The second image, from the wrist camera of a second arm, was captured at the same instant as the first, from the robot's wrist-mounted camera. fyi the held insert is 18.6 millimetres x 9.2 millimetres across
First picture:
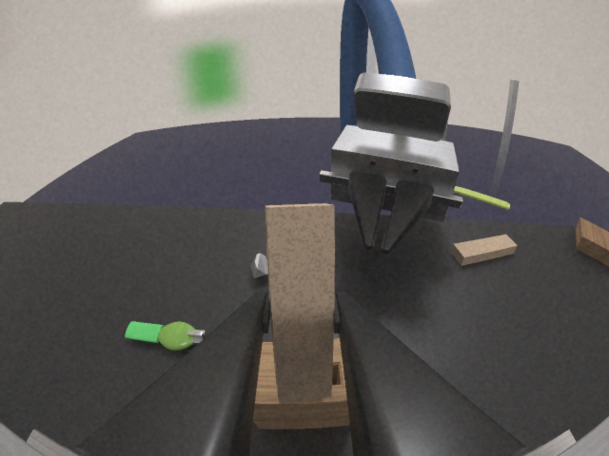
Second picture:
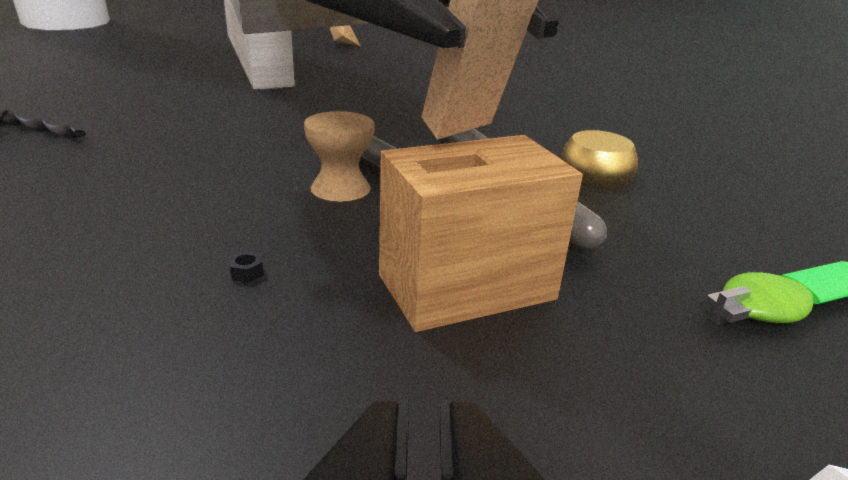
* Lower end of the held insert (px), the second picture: (456, 120)
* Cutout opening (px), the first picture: (316, 375)
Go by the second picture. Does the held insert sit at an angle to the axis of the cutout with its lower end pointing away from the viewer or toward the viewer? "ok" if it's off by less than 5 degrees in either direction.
Away
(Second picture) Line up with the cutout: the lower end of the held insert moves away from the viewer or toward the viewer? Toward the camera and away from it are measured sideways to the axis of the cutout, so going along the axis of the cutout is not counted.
Toward
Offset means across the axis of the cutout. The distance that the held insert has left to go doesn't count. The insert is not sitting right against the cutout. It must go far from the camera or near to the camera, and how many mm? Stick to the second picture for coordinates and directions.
Near to the camera, by 11.9 mm.
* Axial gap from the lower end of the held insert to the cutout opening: 7.5 mm
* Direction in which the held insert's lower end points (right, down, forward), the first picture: [0.02, 0.99, 0.12]
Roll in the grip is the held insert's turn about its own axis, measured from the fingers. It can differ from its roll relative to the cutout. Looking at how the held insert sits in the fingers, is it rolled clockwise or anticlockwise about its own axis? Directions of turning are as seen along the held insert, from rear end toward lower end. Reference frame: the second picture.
Anticlockwise
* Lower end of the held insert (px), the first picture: (303, 392)
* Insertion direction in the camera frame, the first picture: [0.06, 0.84, 0.54]
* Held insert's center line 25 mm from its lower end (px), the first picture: (301, 337)
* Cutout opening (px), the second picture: (453, 160)
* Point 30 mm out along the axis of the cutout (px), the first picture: (315, 337)
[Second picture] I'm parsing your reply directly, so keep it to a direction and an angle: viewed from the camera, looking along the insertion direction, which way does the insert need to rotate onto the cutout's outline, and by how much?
clockwise 10°
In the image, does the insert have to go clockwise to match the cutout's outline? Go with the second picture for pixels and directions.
Yes.
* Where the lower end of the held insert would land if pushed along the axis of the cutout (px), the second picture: (454, 144)
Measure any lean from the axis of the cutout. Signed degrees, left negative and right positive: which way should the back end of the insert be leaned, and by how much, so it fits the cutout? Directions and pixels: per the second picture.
-10°
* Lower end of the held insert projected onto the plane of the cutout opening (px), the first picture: (304, 399)
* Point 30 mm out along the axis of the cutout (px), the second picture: (462, 50)
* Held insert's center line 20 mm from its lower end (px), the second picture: (473, 65)
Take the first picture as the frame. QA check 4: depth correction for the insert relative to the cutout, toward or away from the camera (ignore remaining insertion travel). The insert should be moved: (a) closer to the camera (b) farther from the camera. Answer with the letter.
b
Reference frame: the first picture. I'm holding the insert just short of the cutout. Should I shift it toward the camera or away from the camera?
I should shift it away from the camera.
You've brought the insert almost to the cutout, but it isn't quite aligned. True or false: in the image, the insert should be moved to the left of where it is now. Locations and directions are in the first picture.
False
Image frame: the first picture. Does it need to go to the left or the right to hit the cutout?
right
